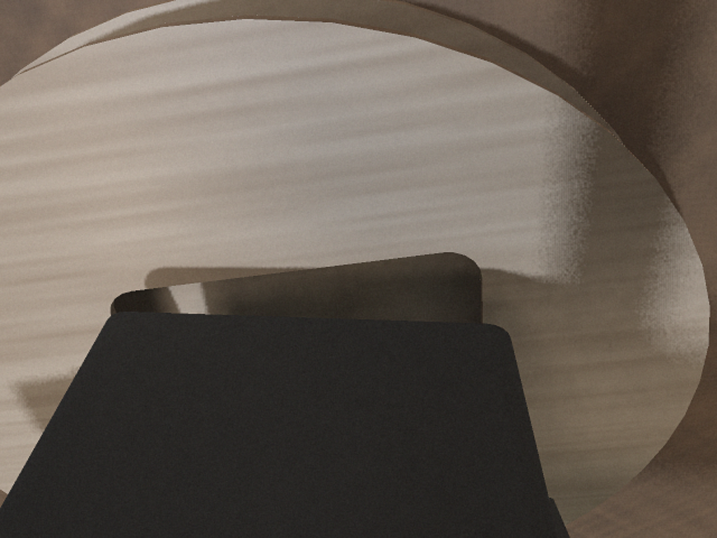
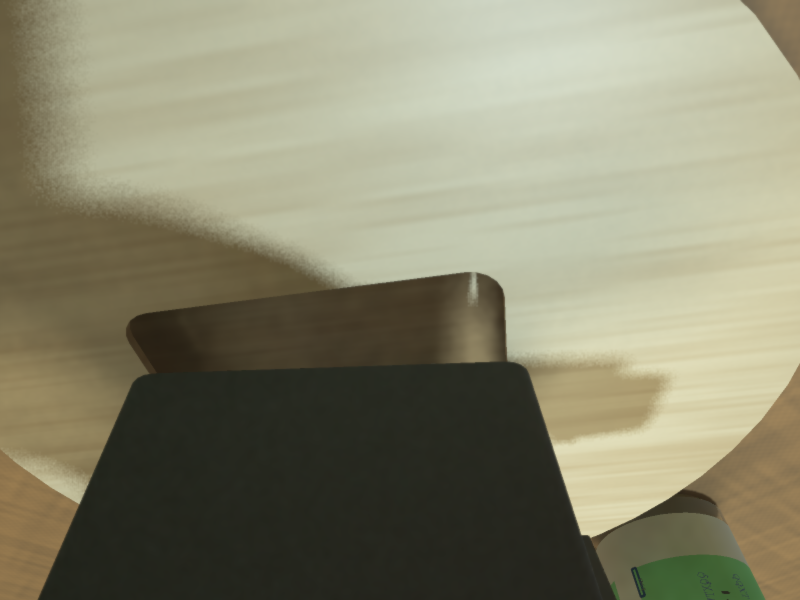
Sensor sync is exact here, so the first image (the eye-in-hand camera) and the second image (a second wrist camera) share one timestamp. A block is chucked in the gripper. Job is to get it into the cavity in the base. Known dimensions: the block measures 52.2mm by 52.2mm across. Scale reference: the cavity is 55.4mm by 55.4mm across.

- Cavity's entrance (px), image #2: (344, 419)
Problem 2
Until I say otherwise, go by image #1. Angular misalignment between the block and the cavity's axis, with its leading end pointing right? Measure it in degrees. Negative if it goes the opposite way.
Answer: 3
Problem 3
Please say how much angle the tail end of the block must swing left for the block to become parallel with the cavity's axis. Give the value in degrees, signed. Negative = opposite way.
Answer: -3
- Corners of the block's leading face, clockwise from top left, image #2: (135, 373), (523, 360), (483, 546), (217, 558)
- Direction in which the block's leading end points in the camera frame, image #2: [-0.05, -0.64, 0.77]
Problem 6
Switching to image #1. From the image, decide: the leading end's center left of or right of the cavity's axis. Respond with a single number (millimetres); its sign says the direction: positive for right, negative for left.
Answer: -0.6
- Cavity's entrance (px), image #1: (321, 396)
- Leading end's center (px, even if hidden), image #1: (314, 434)
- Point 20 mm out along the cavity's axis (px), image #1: (314, 508)
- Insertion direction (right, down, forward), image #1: [0.00, -0.62, 0.79]
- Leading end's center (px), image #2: (343, 477)
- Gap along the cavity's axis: 9.5 mm
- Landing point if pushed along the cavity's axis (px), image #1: (318, 386)
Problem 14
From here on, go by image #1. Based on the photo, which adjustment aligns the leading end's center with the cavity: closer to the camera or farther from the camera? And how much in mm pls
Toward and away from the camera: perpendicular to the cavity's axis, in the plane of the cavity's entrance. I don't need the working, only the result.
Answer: Farther, 2.6 mm
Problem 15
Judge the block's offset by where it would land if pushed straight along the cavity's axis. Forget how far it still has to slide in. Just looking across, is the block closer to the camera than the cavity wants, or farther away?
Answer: closer
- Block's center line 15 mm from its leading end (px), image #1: (303, 531)
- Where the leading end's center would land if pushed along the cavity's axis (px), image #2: (347, 428)
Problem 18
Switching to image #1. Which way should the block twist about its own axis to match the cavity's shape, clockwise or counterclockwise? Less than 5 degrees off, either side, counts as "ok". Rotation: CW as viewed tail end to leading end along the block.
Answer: Counterclockwise
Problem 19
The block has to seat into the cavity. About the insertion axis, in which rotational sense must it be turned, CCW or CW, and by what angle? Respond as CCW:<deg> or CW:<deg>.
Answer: CCW:9
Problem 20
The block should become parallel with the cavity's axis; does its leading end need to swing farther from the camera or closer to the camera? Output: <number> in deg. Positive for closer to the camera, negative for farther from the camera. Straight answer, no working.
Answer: -1
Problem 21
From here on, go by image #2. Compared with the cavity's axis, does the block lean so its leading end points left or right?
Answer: Left
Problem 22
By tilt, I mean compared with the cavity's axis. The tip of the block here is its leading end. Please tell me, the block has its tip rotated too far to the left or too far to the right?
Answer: Too far to the left.
